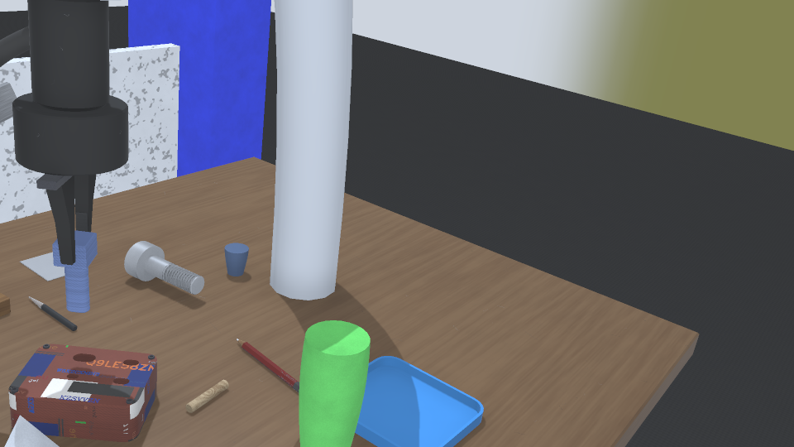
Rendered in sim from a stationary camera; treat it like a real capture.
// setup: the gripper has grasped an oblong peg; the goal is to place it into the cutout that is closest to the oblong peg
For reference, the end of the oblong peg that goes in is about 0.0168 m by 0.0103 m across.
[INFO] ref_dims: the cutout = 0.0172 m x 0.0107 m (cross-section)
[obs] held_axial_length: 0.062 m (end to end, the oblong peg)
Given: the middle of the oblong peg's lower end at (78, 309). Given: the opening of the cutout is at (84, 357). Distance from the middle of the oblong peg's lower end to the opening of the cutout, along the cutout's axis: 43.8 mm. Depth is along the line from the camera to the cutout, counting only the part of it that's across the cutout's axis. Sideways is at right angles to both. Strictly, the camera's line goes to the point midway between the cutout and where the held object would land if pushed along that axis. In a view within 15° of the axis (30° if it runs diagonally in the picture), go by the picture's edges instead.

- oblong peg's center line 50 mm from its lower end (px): (75, 252)
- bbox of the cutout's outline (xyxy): [72, 353, 95, 362]
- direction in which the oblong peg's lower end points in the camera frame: [-0.14, 0.89, 0.44]
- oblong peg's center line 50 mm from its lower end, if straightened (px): (76, 250)
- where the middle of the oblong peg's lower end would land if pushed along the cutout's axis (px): (80, 357)
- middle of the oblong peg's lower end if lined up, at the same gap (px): (82, 309)

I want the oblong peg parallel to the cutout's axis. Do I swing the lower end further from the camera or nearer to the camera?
nearer
